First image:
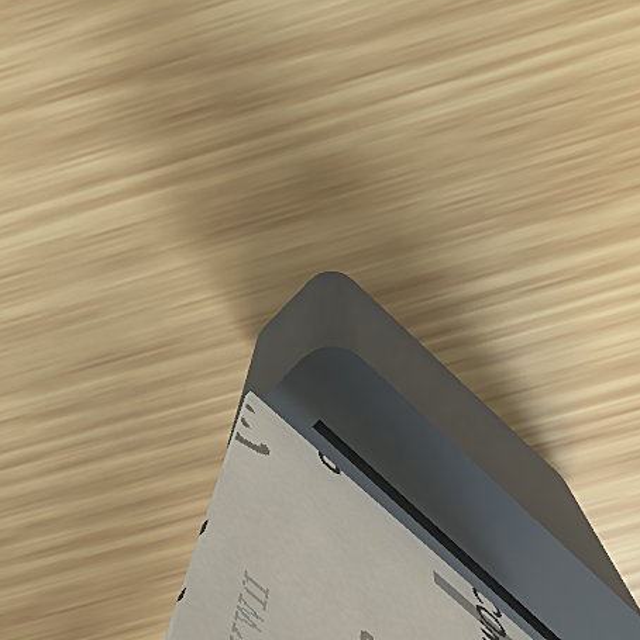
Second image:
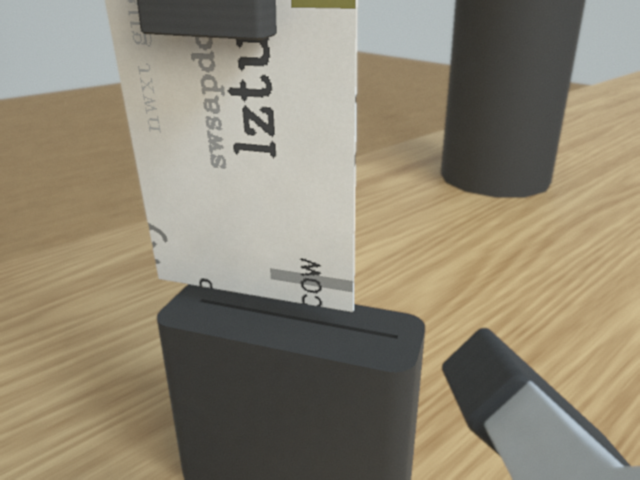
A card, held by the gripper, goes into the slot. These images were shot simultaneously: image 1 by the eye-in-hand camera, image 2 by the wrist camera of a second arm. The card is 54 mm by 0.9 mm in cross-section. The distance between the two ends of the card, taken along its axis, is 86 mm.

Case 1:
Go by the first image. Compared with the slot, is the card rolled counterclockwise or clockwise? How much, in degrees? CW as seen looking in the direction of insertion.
Counterclockwise, 1°
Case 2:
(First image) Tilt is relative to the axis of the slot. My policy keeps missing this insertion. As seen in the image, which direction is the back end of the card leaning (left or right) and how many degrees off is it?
Left, 2 degrees
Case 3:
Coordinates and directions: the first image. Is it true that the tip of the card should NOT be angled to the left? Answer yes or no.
no
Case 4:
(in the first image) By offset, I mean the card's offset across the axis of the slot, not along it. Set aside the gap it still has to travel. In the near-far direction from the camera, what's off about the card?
It's too near the camera.
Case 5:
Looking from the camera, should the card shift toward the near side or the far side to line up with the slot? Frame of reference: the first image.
Far side
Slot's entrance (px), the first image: (455,550)
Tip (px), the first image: (396,523)
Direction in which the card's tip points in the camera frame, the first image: [0.05, -0.24, 0.97]
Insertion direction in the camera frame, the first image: [0.01, -0.21, 0.98]
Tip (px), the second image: (251,294)
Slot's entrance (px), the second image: (293,317)
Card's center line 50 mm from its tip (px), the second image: (232,101)
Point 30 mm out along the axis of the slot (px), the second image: (289,211)
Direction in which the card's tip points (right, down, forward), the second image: [0.02, 0.87, 0.49]
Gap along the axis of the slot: 5.9 mm
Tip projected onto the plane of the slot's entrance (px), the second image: (253,313)
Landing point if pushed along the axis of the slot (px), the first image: (394,506)
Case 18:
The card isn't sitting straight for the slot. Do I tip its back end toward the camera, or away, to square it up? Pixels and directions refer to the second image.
Away
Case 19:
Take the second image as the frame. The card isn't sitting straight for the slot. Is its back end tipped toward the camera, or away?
Toward
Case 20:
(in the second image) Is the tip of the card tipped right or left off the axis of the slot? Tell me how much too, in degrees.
Right, 1°
